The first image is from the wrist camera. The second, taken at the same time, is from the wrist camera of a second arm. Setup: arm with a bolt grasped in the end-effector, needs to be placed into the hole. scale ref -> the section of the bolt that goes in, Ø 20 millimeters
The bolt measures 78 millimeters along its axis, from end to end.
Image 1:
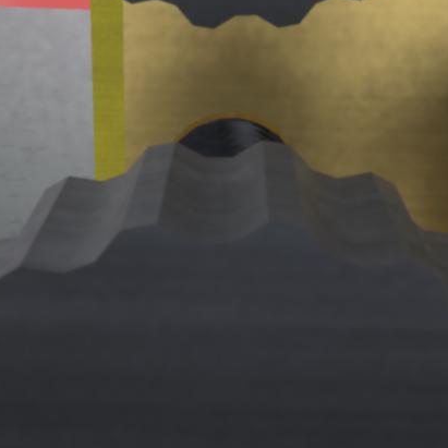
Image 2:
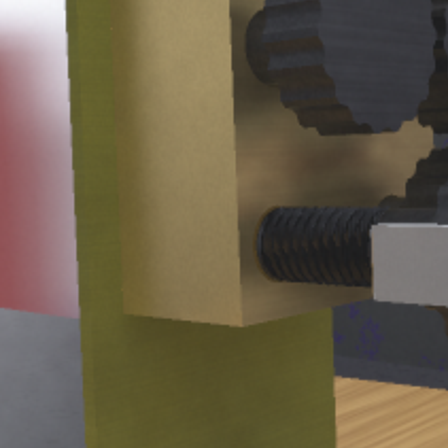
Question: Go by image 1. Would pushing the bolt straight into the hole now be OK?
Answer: Yes. It's lined up and straight, so push it straight in.
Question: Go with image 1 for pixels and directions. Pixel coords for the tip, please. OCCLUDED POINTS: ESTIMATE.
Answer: (231, 181)
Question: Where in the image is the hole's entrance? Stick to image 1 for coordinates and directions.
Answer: (231, 181)
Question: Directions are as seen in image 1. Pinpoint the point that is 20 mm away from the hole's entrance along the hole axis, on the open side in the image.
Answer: (229, 232)
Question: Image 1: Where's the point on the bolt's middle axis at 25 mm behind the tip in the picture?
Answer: (229, 248)
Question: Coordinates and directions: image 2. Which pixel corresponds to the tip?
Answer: (279, 244)
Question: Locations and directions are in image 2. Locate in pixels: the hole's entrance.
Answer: (279, 243)
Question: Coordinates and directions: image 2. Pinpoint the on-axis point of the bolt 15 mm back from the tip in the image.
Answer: (324, 245)
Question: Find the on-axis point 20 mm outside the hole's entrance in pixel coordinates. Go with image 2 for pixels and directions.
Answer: (339, 246)
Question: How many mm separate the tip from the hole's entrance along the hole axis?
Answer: 0.2 mm
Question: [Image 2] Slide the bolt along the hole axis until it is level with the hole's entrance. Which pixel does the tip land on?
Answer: (278, 244)
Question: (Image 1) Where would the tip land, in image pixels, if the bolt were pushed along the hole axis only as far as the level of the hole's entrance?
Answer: (231, 181)
